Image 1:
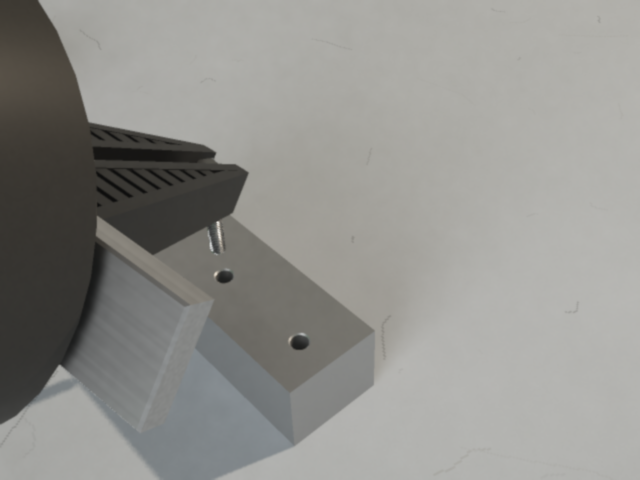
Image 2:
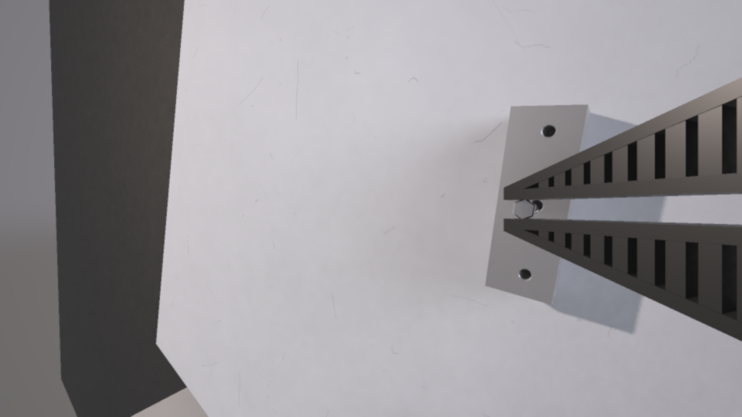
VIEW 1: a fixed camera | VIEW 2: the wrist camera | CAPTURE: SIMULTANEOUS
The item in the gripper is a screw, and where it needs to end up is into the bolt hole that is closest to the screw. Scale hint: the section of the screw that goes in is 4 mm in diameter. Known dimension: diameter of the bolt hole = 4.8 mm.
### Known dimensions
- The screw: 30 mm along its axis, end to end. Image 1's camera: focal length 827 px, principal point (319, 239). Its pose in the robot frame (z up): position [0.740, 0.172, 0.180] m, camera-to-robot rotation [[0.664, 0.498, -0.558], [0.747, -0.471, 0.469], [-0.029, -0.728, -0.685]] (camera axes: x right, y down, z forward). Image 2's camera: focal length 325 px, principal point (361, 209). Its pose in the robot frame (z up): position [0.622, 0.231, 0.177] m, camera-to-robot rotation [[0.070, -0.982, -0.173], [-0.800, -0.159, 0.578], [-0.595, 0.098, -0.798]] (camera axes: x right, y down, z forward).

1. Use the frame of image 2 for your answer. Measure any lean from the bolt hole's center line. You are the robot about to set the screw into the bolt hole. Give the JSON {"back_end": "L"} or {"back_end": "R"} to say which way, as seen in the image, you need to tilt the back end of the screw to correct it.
{"back_end": "L"}
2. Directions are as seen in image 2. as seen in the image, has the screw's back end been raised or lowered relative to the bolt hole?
it's been raised.
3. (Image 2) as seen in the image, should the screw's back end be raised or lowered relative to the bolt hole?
it should be lowered.
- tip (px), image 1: (218, 249)
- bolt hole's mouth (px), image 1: (224, 275)
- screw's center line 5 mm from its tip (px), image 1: (216, 236)
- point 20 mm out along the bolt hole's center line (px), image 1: (215, 220)
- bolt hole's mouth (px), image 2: (536, 205)
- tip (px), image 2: (532, 209)
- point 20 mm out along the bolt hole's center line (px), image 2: (527, 210)
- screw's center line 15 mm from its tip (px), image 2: (528, 209)
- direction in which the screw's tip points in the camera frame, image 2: [0.54, 0.00, 0.84]
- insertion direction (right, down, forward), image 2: [0.60, -0.10, 0.80]
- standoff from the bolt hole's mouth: 9.7 mm
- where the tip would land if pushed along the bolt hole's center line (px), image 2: (536, 207)
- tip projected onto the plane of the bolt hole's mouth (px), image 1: (222, 275)
